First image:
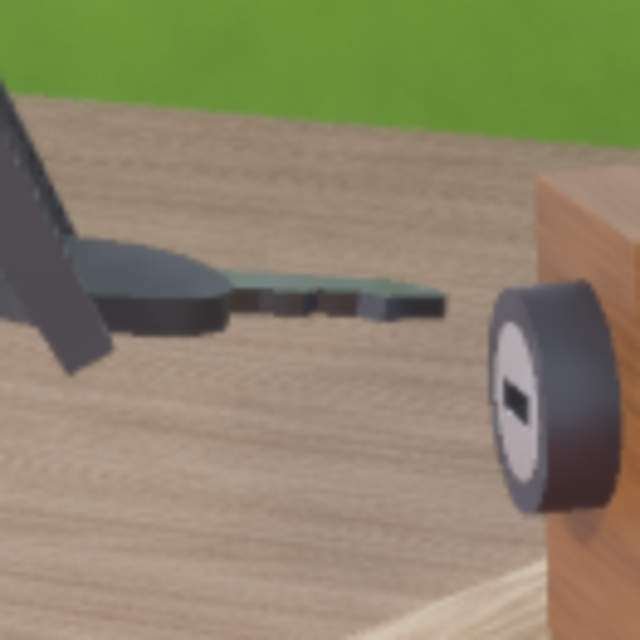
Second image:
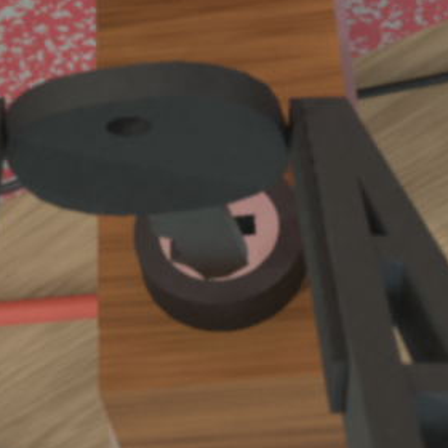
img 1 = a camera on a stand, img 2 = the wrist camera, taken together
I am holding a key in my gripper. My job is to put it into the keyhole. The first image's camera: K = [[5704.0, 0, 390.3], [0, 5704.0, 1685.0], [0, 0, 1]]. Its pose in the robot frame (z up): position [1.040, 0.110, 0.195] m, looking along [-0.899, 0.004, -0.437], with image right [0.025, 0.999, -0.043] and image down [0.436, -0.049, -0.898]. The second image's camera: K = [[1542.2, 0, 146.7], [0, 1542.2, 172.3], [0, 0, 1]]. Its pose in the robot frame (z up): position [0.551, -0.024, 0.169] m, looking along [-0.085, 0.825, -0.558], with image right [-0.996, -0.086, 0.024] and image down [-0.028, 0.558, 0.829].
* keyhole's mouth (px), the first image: (517, 402)
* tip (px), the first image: (441, 305)
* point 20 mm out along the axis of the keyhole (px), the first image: (301, 424)
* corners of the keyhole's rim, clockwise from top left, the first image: (503, 375), (529, 396), (531, 429), (505, 408)
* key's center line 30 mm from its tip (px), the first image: (122, 285)
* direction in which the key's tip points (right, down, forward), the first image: [0.93, -0.03, 0.36]
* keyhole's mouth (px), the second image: (218, 228)
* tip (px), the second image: (216, 268)
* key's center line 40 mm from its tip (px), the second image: (131, 115)
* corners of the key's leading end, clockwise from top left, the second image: (205, 260), (226, 257), (227, 277), (206, 279)
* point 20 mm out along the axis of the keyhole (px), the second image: (199, 130)
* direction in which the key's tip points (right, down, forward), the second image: [0.23, 0.39, 0.89]
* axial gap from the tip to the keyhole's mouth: 0.67 cm
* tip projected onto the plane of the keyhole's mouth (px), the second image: (222, 298)
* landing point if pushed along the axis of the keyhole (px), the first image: (514, 297)

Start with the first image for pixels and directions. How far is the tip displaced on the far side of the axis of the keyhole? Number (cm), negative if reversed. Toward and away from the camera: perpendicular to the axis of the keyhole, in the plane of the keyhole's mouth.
-0.22

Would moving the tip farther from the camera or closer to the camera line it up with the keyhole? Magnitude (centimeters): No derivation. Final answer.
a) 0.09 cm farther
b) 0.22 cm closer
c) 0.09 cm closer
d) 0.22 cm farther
d

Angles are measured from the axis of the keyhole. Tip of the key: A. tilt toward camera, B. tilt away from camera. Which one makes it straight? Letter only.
A

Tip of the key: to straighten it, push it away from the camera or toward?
Toward
